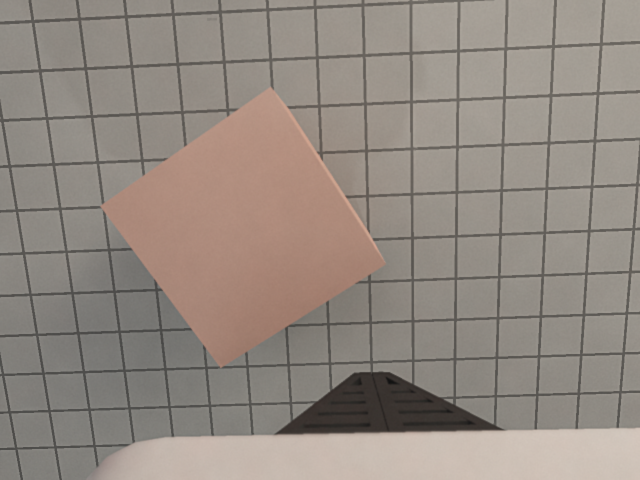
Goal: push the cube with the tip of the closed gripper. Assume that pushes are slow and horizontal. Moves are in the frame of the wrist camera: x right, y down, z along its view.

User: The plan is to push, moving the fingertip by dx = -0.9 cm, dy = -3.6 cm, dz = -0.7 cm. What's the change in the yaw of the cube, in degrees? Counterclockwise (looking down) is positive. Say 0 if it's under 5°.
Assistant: 21

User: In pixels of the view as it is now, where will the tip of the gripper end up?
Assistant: [337, 259]

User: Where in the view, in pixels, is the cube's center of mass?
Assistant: [258, 220]
